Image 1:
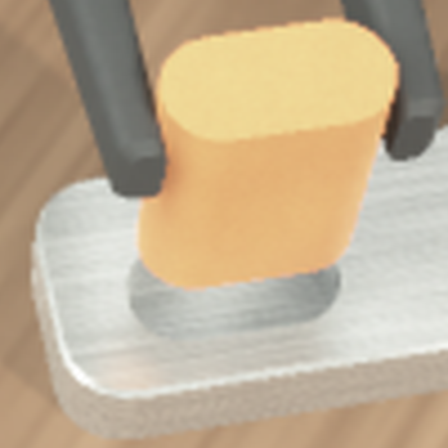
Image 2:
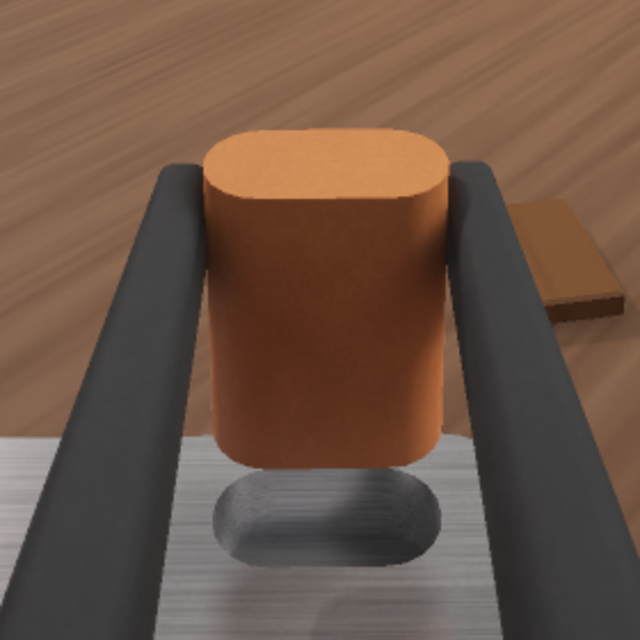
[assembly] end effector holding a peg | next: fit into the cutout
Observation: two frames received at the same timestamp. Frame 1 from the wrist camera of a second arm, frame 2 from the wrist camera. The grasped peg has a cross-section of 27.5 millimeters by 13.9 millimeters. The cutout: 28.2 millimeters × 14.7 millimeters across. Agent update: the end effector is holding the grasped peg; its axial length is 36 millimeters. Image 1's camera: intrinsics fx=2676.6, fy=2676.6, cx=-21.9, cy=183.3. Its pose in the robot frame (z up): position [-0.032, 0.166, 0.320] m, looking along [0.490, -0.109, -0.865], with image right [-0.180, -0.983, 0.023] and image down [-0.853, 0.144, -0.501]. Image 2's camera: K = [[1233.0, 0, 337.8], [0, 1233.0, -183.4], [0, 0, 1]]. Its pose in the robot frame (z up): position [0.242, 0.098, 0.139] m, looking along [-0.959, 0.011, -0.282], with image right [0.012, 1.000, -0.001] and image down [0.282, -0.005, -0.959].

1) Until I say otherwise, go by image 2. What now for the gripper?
It's lined up and straight, so slide it straight in.

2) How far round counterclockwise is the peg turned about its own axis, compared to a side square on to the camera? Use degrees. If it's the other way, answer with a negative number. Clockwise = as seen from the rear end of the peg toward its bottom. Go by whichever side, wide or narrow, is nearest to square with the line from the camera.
0
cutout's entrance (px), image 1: (233, 282)
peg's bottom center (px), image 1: (244, 231)
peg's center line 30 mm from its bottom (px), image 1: (272, 105)
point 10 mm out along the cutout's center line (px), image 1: (241, 245)
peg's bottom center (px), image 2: (327, 423)
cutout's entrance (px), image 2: (327, 515)
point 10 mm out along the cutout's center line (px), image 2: (326, 449)
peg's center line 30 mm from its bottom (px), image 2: (326, 205)
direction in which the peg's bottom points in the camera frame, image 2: [0.00, 0.96, 0.28]
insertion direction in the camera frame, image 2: [0.00, 0.96, 0.28]
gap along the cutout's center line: 14 mm
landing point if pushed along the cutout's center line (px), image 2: (327, 515)
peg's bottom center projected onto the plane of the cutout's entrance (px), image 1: (233, 283)

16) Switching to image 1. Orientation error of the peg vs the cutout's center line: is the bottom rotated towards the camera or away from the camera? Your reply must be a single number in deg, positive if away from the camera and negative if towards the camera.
0
